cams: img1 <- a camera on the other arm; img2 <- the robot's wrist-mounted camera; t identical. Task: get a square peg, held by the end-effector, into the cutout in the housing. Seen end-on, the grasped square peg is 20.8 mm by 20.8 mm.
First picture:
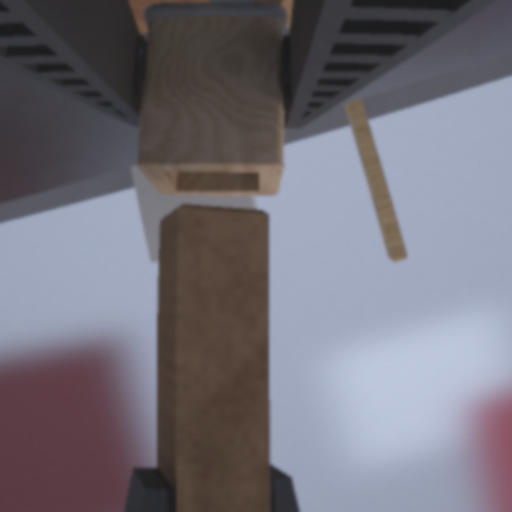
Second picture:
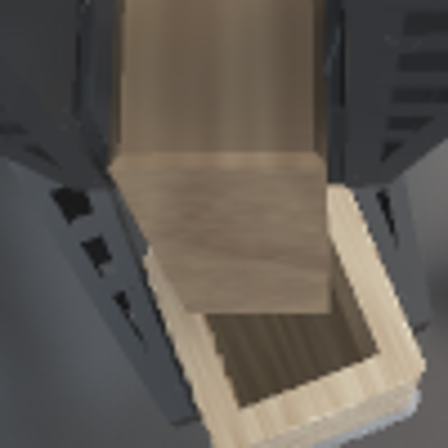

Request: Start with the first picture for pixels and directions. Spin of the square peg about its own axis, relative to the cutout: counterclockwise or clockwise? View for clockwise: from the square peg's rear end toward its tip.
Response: clockwise

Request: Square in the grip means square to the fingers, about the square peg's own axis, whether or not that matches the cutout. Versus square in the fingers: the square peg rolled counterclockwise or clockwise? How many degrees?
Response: 0 degrees

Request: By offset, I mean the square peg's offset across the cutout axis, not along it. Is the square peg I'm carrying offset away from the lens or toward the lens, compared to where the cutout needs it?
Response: It's offset toward the lens.

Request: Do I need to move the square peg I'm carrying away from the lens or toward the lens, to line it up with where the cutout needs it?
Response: I need to move it away from the lens.
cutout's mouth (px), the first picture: [214, 182]
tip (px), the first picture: [211, 212]
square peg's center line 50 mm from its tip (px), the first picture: [210, 423]
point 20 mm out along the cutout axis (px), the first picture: [212, 260]
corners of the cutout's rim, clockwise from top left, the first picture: [162, 171], [259, 172], [259, 192], [176, 191]
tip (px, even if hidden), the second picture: [258, 246]
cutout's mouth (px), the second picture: [281, 313]
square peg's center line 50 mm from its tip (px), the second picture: [236, 147]
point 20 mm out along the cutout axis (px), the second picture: [276, 287]
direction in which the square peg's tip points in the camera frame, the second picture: [-0.03, 0.33, 0.94]
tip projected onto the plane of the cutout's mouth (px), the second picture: [261, 259]
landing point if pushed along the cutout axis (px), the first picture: [212, 174]
